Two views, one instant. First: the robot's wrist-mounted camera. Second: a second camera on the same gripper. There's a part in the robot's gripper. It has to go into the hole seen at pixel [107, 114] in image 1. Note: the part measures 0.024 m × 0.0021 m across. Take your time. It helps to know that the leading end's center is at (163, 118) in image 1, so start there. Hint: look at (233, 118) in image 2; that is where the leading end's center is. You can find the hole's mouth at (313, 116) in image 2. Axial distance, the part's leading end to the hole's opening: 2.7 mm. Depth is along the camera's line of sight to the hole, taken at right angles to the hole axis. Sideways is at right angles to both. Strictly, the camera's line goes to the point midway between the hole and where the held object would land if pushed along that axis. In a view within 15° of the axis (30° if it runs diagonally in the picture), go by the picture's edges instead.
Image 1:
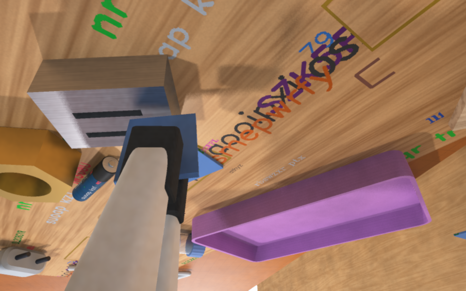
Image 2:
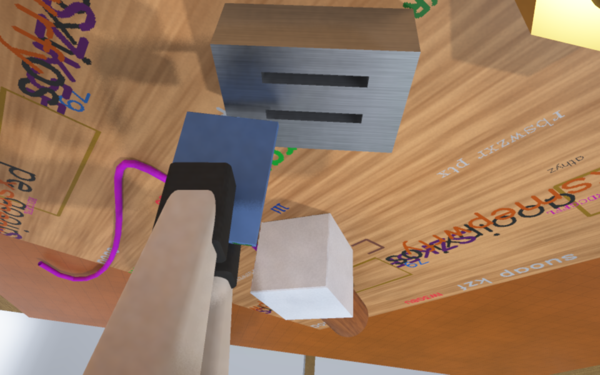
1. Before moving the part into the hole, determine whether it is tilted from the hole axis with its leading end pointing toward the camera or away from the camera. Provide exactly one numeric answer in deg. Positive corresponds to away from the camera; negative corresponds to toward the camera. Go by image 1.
16
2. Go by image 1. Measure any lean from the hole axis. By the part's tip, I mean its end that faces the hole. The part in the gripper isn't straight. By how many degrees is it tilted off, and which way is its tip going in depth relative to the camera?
16°, tip away from the camera
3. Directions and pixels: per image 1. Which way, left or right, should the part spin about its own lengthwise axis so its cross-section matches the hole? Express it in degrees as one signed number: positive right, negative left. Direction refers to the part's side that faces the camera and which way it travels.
0
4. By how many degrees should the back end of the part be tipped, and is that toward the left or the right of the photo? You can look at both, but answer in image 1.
2°, toward the right.
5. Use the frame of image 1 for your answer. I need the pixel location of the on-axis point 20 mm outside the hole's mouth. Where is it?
(96, 159)
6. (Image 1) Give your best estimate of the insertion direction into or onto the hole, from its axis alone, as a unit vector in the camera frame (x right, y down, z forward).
[-0.06, -0.81, 0.58]
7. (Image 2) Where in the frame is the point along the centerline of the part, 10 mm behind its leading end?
(224, 153)
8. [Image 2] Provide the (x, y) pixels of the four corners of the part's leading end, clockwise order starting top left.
(187, 110), (278, 121), (279, 125), (189, 115)
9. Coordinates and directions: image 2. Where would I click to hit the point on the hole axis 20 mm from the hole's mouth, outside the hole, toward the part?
(308, 177)
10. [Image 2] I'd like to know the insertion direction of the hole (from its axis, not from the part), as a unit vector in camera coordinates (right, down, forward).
[0.08, -0.81, 0.58]
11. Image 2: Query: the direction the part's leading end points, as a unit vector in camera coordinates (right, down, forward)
[0.15, -0.93, 0.33]
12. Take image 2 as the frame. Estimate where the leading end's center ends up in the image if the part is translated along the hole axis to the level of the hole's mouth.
(234, 111)
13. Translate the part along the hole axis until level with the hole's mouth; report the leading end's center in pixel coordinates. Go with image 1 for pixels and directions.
(164, 112)
